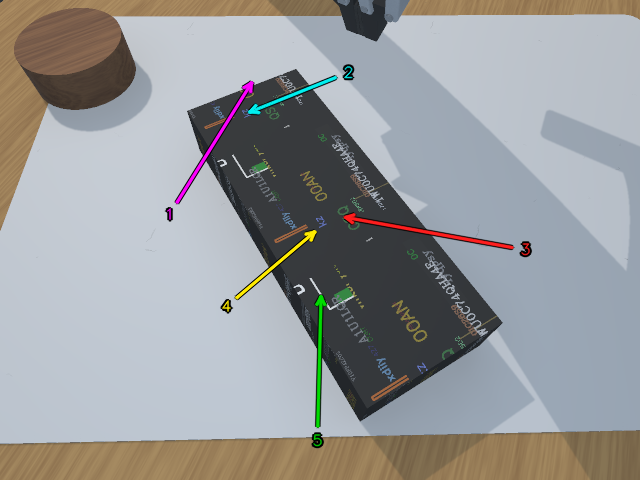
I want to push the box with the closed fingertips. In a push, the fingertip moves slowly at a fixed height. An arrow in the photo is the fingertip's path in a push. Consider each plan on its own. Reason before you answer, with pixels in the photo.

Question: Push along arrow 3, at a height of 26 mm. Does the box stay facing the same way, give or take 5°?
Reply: Center of mass: [323, 220]
Path: [512, 247] to [345, 217]
Looking along the push, its line passes 1 mm left of the center of mass.
The fingertip meets that side 42° from head-on, so it slides along it, and the force ends up left of the center of mass.
That turns it clockwise.
Answer: No.

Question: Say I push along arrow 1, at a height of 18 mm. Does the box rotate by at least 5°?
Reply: Center of mass: [323, 220]
Path: [177, 202] to [251, 82]
Looking along the push, its line passes 78 mm left of the center of mass.
Pushing on the left turns it clockwise.
Answer: Yes.
